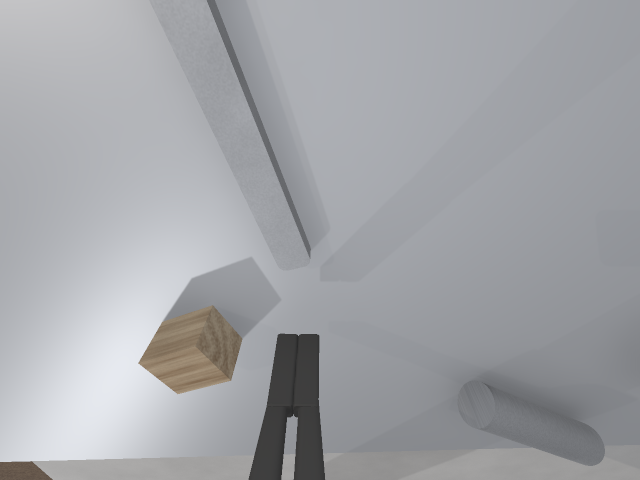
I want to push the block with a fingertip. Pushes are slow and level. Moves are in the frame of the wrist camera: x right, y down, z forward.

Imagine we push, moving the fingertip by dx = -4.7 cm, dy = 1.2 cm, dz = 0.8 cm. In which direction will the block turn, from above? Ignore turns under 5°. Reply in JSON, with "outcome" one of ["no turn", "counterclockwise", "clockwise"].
{"outcome": "no turn"}

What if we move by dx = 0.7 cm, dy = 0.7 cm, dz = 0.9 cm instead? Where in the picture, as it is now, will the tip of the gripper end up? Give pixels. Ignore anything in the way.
(313, 347)

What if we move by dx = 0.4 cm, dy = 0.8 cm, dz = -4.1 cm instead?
(303, 404)

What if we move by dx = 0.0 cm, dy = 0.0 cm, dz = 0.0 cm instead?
(298, 339)
